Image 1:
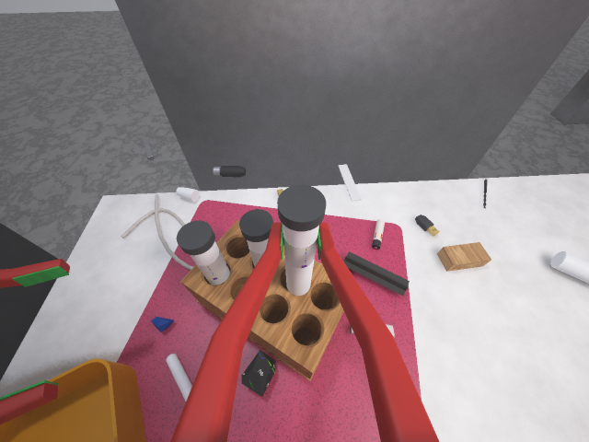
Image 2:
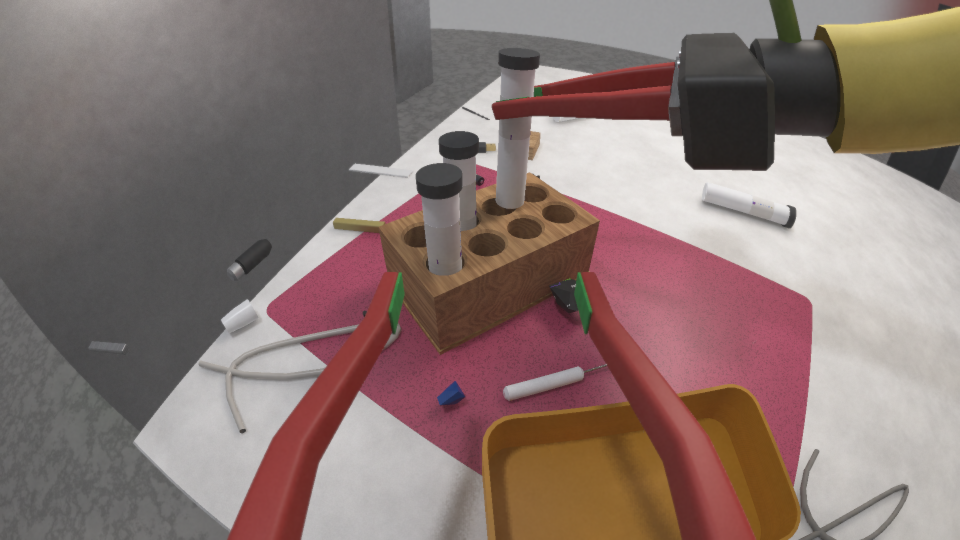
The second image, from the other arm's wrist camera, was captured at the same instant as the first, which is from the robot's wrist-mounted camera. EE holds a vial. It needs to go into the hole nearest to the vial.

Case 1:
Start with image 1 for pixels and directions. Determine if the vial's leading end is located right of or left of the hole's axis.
Right
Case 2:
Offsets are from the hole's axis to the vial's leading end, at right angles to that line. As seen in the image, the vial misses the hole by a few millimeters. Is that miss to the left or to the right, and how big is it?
To the right, 4.7 mm
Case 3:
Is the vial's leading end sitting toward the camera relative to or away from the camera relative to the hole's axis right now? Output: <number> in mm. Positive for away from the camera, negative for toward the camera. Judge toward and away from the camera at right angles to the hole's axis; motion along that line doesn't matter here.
-7.9
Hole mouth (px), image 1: (293, 277)
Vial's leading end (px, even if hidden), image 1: (298, 284)
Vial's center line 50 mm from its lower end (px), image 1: (299, 259)
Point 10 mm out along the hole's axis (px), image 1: (293, 272)
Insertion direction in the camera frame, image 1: [0.01, 0.60, 0.80]
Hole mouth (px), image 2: (498, 204)
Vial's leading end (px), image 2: (509, 201)
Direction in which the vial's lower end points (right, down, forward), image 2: [-0.02, 0.73, 0.68]
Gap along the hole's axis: 2.2 mm
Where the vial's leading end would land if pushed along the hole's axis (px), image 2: (509, 204)
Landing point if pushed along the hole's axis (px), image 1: (298, 285)
